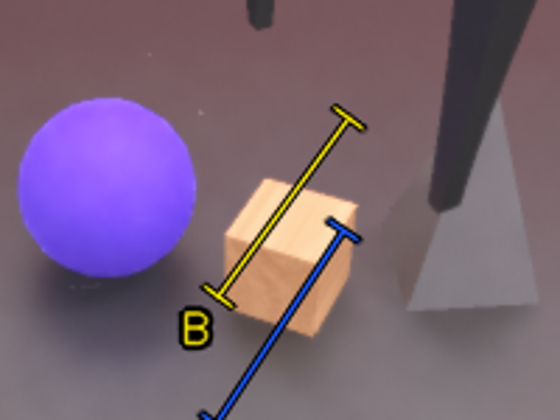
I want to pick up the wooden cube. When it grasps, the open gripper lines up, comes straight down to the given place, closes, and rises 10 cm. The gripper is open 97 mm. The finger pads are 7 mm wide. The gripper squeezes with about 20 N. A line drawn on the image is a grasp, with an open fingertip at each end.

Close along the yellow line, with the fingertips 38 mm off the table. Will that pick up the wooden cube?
No
